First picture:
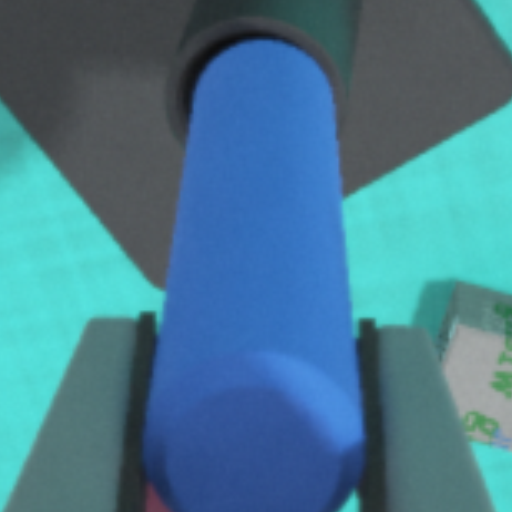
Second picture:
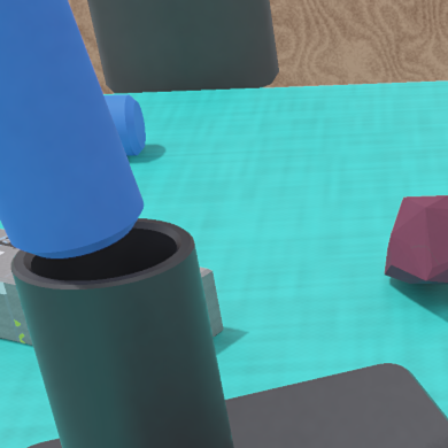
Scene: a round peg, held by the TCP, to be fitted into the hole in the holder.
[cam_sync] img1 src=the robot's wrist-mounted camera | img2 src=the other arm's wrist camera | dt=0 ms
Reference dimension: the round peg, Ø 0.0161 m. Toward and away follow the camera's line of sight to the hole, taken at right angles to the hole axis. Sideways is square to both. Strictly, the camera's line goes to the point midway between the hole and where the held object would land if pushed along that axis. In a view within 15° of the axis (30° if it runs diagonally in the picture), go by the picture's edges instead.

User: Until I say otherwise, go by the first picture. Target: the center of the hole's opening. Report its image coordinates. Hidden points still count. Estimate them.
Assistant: (254, 104)
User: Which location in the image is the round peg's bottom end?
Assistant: (263, 103)
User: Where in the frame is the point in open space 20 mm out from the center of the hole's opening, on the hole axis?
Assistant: (234, 182)
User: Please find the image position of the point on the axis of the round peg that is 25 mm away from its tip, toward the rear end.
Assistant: (261, 179)
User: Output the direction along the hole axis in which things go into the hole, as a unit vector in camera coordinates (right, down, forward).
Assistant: [0.15, -0.49, 0.86]
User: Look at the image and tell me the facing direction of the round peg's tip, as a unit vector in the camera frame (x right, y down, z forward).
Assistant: [0.05, -0.39, 0.92]
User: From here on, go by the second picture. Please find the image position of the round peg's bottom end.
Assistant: (82, 232)
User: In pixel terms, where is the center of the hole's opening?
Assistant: (103, 249)
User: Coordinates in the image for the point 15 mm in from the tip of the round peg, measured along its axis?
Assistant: (34, 116)
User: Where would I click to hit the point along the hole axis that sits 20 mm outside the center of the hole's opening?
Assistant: (65, 88)
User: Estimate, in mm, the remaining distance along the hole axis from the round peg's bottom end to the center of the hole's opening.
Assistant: 2.8 mm
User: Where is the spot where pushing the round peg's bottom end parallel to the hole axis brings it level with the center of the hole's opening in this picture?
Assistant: (88, 253)
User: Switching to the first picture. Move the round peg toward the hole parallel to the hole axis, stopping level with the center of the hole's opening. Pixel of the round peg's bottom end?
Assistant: (265, 93)
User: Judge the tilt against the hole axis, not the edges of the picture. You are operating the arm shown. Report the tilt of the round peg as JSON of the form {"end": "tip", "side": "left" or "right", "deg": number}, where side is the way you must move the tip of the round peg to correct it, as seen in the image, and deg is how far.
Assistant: {"end": "tip", "side": "right", "deg": 4}
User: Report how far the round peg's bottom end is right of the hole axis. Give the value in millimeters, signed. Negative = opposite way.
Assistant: 1.0
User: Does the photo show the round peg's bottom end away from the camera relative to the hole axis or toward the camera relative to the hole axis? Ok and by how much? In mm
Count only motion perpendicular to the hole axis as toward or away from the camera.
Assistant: 1.7 mm toward
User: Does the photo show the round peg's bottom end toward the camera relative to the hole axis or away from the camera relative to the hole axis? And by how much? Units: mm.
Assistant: 1.7 mm toward
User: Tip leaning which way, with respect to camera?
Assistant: Away from the camera.
